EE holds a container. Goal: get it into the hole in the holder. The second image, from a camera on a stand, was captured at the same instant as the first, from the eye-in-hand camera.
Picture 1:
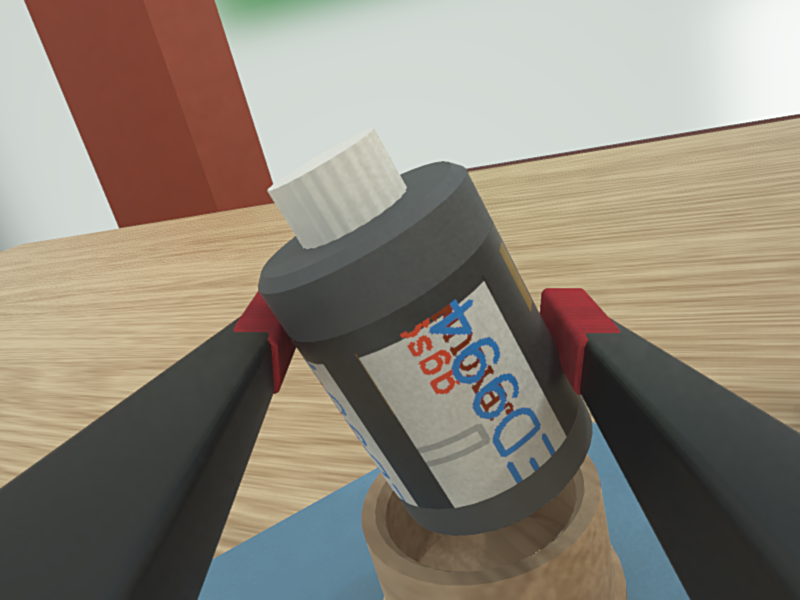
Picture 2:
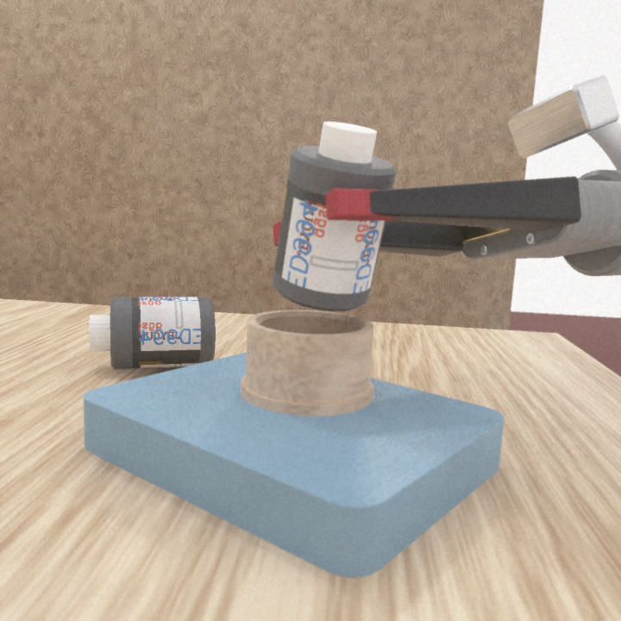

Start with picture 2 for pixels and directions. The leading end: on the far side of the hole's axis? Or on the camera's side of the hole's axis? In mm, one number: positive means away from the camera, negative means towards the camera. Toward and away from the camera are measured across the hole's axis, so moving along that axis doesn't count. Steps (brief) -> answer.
Picture 2: leading end at (320, 292), hole at (310, 321)
Picture 1: leading end at (497, 459), hole at (476, 490)
Let g be the gap along the axis, d the offset away from picture 2's camera, and s the offset to the right in picture 2
s ≈ 3.8 mm
In picture 2 it looks 13.5 mm out along the axis: 0.98 g + 0.2 d = 13.5
In picture 1 it looks 6.0 mm across the axis (right is positive): 0.9 d - 0.43 s = 6.0
Solving: g = 12.0 mm, d = 8.5 mm
Answer: 8.5

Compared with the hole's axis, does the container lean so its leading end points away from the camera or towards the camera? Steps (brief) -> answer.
If it were straight, the container would be seen about 81° from end-on
It's seen about 68° from end-on
Its upper end leans 81 - 68 = 13° towards the camera, so its leading end points away from the camera
Answer: Away

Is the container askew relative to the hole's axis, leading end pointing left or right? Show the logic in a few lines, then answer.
Leading end at (320, 292)
50 mm back along its center line: (339, 183)
If it were straight, that would be at (325, 179)
The difference has a component of 13.7 px right
At about 2.33 px/mm, that's 13.7 / 2.33 = 5.9 mm
Its upper end leans asin(5.9 / 50) = 7° that way, so its leading end points left
Answer: Left

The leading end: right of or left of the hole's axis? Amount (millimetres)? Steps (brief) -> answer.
Leading end at (320, 292), hole at (310, 321)
Gap along the axis ≈ 12.1 mm
Pushed straight in, it lands at (319, 318)
Its miss has a component of 8.3 px right
Scale that way ≈ 2.22 px/mm
Offset = 8.3 / 2.22 = 3.7 mm
Answer: Right, 3.7 mm
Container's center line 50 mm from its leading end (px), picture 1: (384, 267)
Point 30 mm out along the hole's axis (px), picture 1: (448, 379)
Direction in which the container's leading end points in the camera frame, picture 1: [0.48, 0.81, 0.32]
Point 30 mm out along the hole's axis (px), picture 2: (313, 254)
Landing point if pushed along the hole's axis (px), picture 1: (507, 503)

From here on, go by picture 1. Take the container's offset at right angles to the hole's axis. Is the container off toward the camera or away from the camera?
toward the camera

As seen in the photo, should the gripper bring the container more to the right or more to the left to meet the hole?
It should bring it more to the left.

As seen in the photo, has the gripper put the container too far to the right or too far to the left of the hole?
It has put it too far to the right.
